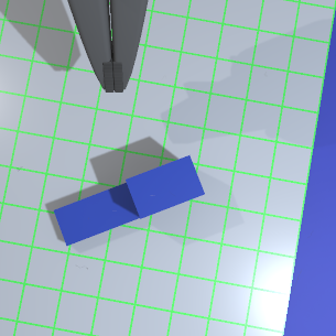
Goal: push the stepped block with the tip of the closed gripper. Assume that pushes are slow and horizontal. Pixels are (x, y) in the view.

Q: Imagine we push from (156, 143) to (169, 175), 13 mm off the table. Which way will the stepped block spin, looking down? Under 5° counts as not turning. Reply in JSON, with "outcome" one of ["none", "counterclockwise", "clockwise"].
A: {"outcome": "clockwise"}
